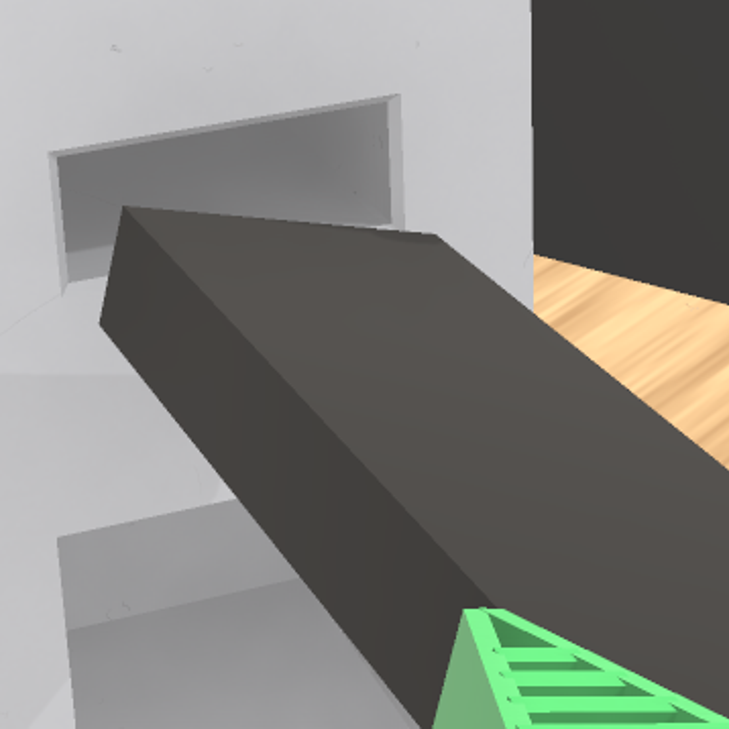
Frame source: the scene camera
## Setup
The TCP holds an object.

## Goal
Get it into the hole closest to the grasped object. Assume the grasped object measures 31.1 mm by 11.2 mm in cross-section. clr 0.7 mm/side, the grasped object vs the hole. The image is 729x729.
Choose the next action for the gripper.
Swing the object's rear end 2° left, pivoting on its tip. Roll it 16° counterclockwise, as seen from its rear end. Move the object 4.5 mm up in the image. Then push it straight in.
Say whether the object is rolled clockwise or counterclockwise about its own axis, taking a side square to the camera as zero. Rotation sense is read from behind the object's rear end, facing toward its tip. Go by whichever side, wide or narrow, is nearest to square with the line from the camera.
Counterclockwise
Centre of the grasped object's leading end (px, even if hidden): (266, 273)
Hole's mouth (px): (232, 194)
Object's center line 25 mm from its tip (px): (375, 381)
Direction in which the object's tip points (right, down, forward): [-0.37, -0.34, 0.87]
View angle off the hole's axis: 27°
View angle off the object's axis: 30°
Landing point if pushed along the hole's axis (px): (235, 238)
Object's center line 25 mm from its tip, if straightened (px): (364, 385)
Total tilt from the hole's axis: 2°
